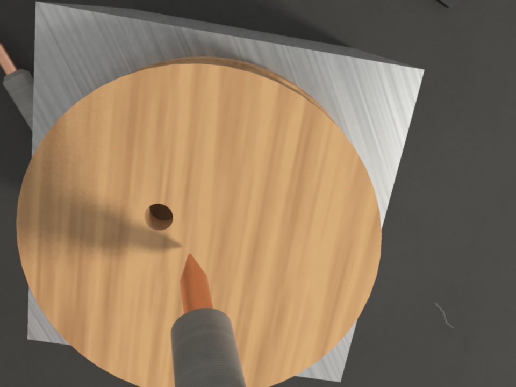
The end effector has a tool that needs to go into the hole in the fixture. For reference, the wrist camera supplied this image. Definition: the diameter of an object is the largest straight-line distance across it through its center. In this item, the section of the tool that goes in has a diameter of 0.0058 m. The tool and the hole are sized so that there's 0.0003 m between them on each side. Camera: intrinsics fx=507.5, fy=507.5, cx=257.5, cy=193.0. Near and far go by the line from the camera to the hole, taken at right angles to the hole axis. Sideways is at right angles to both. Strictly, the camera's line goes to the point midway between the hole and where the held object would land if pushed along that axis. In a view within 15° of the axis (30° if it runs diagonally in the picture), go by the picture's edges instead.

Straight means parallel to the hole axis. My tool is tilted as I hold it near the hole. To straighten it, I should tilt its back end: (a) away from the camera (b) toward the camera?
b
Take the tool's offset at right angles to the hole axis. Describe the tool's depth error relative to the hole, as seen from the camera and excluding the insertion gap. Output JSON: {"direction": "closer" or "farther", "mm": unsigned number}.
{"direction": "farther", "mm": 5.0}
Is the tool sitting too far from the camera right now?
Yes
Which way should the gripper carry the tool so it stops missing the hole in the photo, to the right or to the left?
It should carry it to the left.
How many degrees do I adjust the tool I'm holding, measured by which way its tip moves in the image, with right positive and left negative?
15°
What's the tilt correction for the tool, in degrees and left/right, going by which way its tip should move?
15° right
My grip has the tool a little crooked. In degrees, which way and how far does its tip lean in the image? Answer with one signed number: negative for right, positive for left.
15°
